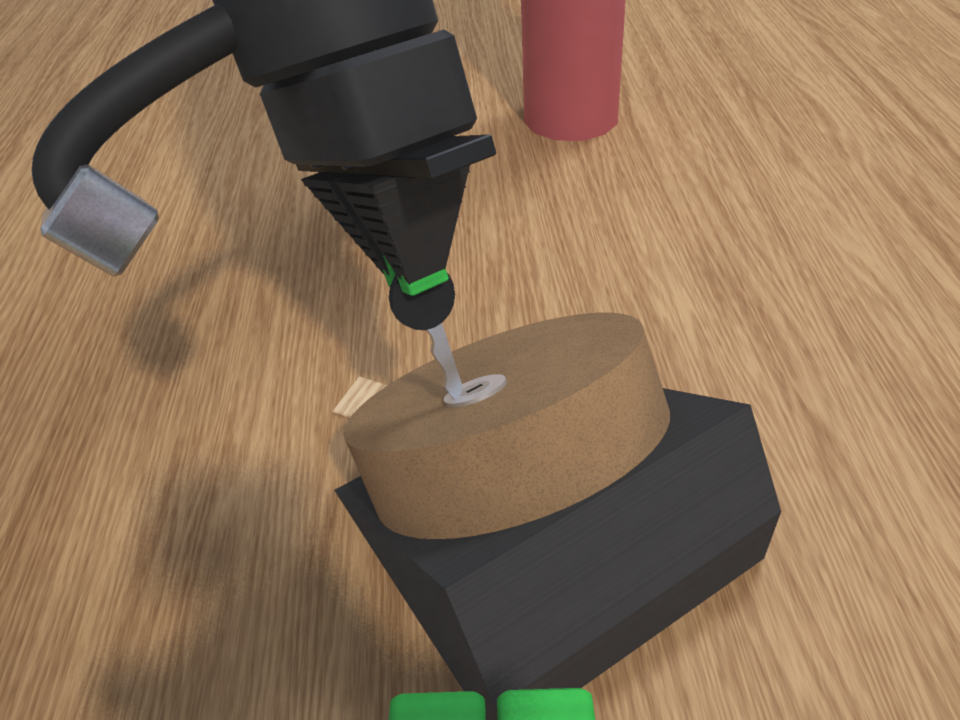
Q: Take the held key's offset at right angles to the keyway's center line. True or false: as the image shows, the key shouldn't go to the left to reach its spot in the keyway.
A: True

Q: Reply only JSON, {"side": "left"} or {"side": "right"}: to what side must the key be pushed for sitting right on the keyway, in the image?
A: {"side": "right"}

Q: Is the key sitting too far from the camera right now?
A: No

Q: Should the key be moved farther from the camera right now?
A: Yes

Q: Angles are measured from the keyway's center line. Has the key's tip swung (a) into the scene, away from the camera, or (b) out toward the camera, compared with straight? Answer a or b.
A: a

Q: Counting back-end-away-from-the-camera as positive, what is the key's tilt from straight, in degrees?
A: -8 degrees

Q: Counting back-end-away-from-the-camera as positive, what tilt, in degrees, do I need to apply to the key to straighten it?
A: 8 degrees

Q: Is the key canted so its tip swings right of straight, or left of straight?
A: Left

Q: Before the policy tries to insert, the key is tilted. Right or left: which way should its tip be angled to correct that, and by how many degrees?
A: Right, 3 degrees
